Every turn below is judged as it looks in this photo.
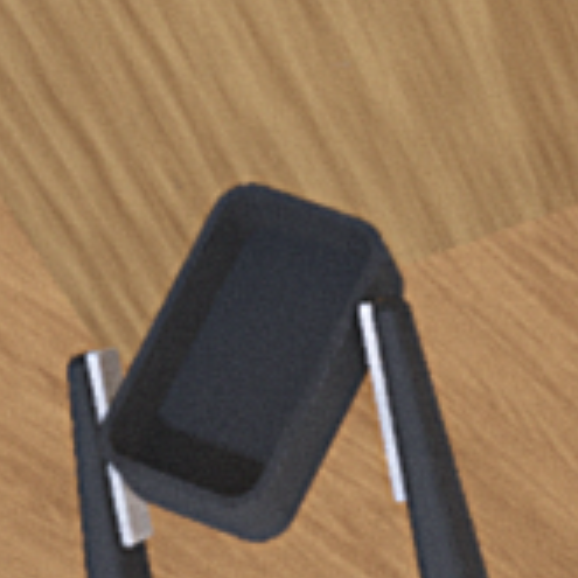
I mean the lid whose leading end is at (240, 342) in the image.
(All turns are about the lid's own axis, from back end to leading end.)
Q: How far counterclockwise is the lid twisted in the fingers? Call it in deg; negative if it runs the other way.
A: -29
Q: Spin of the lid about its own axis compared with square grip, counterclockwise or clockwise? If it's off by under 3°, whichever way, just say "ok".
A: clockwise
